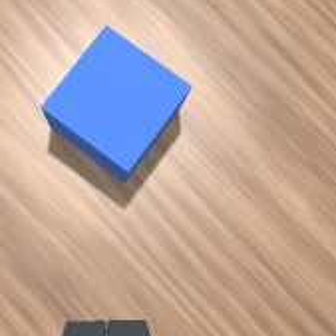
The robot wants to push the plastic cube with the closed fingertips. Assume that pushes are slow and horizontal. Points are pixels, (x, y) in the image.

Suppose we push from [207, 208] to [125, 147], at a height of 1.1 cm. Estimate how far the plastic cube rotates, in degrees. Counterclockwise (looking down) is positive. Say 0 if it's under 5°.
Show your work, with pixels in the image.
In the image, it goes mostly left.
The center of mass is at [115, 109]. Projected to the push's height, it's at [115, 115].
The push's line passes below the center of mass.
Pushing left, below the center of mass, turns it clockwise.
Answer: -28
